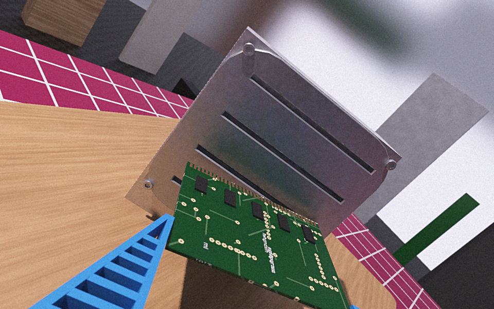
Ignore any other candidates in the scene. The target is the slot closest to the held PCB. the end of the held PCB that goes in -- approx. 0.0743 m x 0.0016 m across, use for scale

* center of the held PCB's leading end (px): [255, 195]
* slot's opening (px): [258, 190]
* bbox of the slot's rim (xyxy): [197, 146, 314, 229]
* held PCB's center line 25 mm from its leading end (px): [259, 227]
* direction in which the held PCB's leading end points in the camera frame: [-0.05, -0.43, 0.90]
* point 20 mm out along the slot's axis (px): [259, 211]
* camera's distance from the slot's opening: 16.8 cm
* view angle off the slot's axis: 29 degrees
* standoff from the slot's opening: 4.6 mm
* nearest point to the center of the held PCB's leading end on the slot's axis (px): [258, 194]
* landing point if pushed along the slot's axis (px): [255, 190]
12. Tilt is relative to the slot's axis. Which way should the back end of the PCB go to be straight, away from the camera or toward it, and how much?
Toward the camera, 3 degrees.
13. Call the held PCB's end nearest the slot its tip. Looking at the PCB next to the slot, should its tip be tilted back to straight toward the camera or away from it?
Its tip should be tilted back away from the camera.
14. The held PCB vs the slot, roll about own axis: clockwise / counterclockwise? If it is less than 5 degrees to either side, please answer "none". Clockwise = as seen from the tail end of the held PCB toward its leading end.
counterclockwise
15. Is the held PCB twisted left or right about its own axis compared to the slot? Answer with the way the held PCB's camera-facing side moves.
left
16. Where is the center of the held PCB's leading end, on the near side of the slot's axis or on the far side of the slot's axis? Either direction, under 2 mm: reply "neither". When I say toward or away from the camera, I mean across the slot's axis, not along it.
neither
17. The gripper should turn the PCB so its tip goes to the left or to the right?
So the tip goes to the right.
